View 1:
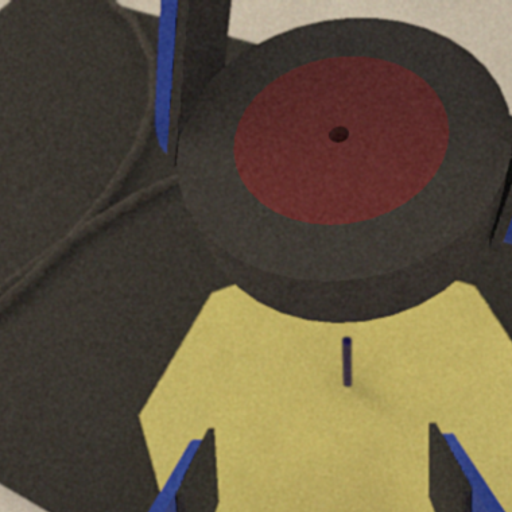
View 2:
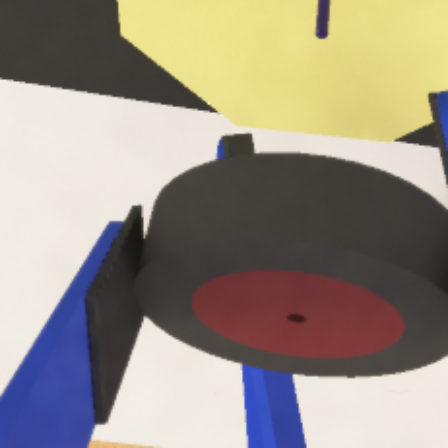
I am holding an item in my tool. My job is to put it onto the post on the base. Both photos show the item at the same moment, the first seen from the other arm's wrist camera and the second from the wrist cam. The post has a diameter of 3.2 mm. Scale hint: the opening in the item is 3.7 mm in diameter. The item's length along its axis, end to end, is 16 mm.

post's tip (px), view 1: [346, 340]
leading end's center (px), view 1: [346, 191]
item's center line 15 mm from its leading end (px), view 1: [339, 139]
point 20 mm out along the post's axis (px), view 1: [346, 301]
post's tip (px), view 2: [321, 35]
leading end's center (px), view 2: [306, 235]
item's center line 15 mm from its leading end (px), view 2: [297, 311]
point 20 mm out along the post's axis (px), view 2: [317, 95]
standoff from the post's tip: 58.1 mm
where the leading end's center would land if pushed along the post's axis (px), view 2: [322, 30]
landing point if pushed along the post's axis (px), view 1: [348, 335]

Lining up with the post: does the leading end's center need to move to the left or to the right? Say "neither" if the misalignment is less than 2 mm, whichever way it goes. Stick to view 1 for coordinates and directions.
neither

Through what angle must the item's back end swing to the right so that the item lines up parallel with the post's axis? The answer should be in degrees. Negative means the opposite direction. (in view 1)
4

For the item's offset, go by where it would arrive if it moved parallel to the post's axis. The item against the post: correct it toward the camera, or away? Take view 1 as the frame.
toward the camera

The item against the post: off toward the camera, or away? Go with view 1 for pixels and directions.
away

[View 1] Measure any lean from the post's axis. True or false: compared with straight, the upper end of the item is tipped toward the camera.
True

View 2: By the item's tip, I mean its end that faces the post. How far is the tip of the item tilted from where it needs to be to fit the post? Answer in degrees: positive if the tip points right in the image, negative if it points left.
+2°

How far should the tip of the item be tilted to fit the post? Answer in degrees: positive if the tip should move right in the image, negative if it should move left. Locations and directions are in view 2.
-2°
